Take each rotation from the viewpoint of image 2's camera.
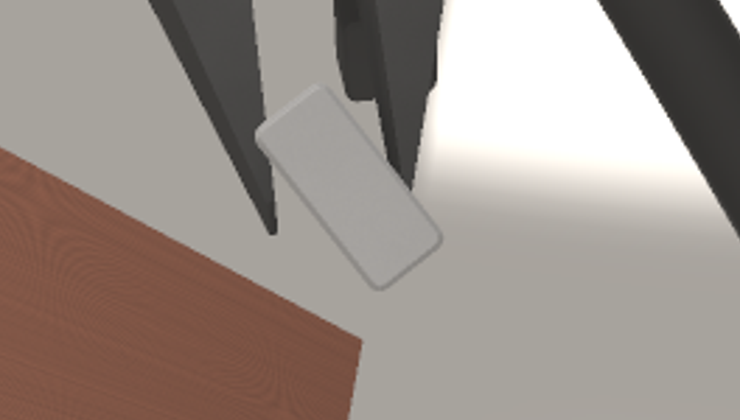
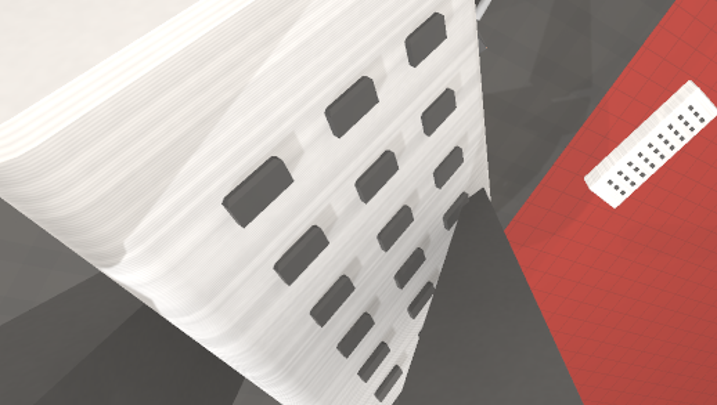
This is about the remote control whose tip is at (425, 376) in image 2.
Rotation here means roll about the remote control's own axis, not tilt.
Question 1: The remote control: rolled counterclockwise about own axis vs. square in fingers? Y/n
no
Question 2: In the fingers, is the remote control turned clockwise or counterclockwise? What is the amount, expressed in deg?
clockwise, 31.9°
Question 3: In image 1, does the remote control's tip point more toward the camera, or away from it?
toward
